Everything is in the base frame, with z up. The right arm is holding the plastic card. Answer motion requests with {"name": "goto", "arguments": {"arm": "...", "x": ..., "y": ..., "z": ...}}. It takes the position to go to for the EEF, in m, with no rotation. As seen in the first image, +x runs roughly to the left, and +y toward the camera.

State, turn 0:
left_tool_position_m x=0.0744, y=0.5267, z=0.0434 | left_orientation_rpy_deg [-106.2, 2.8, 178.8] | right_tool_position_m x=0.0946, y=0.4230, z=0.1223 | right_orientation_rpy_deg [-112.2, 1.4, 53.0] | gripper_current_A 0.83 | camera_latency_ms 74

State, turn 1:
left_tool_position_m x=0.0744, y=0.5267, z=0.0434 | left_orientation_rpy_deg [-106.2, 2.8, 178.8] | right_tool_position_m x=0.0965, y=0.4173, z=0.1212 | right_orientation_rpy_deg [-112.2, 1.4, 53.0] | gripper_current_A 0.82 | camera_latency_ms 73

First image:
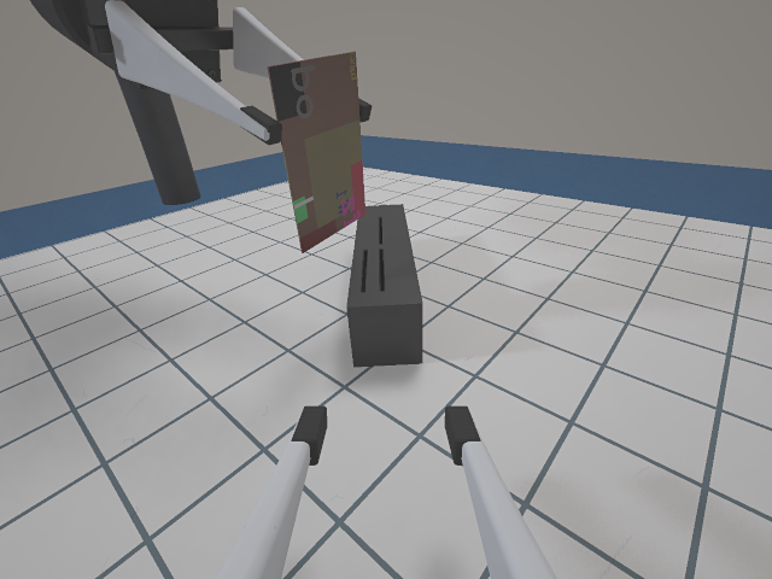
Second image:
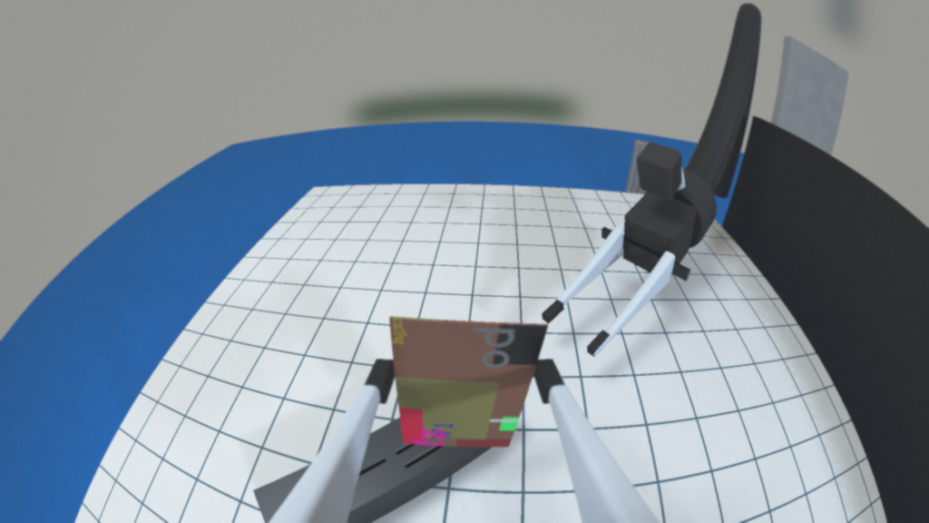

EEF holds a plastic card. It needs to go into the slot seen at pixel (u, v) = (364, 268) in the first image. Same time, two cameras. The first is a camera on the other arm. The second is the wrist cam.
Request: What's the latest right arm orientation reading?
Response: [-112.2, 1.4, 53.0]
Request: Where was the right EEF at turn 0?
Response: x=0.0946, y=0.4230, z=0.1223
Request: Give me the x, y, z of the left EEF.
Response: x=0.0744, y=0.5267, z=0.0434
